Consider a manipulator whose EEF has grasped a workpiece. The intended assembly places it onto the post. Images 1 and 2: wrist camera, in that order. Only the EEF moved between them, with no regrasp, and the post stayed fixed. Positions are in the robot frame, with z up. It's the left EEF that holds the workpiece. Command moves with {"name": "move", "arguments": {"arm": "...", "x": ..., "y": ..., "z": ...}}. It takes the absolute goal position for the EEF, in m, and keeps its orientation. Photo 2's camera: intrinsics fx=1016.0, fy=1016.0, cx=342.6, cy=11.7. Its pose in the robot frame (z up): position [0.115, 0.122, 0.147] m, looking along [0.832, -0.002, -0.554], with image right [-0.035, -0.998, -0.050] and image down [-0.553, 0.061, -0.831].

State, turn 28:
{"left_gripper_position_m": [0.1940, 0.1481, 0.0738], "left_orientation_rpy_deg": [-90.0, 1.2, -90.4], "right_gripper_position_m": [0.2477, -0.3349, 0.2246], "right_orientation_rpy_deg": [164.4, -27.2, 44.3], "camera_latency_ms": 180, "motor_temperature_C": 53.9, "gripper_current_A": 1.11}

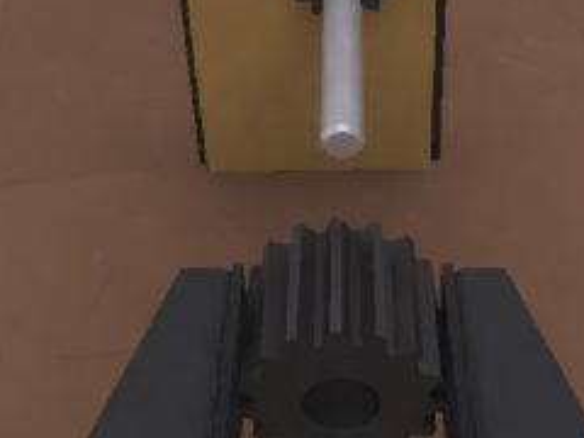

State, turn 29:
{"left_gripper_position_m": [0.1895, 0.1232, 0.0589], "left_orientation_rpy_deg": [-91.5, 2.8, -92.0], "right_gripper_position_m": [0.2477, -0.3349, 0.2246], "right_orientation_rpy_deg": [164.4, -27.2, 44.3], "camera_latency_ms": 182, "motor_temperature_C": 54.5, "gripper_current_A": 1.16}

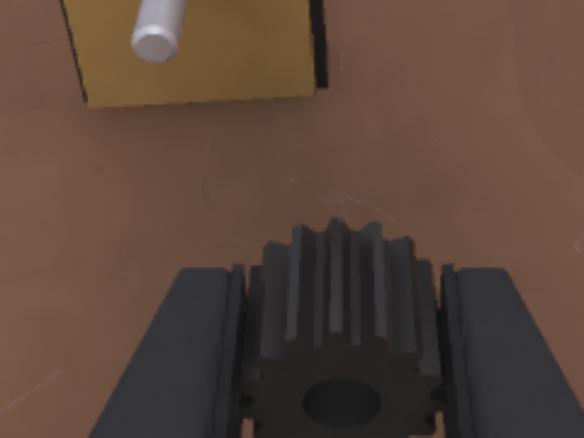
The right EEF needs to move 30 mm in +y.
{"name": "move", "arguments": {"arm": "right", "x": 0.2477, "y": -0.3049, "z": 0.2246}}
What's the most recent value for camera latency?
182 ms
